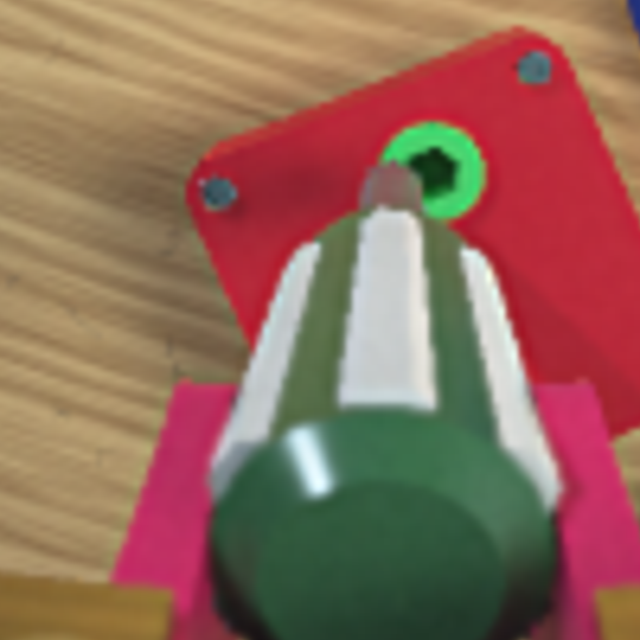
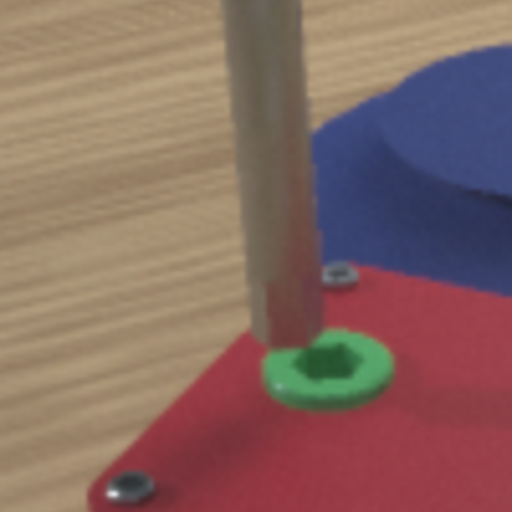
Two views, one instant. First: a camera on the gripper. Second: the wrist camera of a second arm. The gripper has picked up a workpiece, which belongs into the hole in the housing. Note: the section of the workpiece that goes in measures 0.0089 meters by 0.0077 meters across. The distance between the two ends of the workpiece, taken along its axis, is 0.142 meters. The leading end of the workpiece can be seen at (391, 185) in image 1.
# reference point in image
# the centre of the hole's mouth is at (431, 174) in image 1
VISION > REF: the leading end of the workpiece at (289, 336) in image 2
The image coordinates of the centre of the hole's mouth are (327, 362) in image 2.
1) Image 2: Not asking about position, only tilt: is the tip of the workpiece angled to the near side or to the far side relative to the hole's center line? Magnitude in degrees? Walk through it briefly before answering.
Tip at (289, 336)
30 mm back along its center line: (269, 108)
If it were straight, that would be at (278, 108)
The difference has a component of 0.7 px to the far side
At about 3.81 px/mm, that's 0.7 / 3.81 = 0.2 mm
Its rear end leans asin(0.2 / 30) = 0° that way
Answer: 0°

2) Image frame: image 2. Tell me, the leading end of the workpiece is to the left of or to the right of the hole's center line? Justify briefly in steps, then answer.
Tip at (289, 336), hole at (327, 362)
Gap along the axis ≈ 6.4 mm
Pushed straight in, it lands at (291, 382)
Its miss has a component of 37.0 px left
Scale that way ≈ 8.28 px/mm
Offset = 37.0 / 8.28 = 4.5 mm
Answer: left

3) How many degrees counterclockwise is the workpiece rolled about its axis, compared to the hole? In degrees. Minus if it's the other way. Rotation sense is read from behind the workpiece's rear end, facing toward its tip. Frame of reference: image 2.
-2

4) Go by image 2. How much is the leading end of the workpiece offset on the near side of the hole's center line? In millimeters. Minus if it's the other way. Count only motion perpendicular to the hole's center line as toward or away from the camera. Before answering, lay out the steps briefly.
Tip at (289, 336), hole at (327, 362)
Gap along the axis ≈ 6.4 mm
Pushed straight in, it lands at (291, 382)
Its miss has a component of 18.6 px to the near side
Scale that way ≈ 4.41 px/mm
Offset = 18.6 / 4.41 = 4.2 mm
Answer: +4.2
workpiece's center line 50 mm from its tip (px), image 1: (389, 252)
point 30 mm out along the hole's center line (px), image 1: (441, 213)
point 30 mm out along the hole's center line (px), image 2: (318, 140)
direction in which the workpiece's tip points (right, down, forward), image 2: [0.08, 0.88, 0.47]
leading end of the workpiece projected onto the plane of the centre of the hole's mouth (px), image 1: (391, 178)
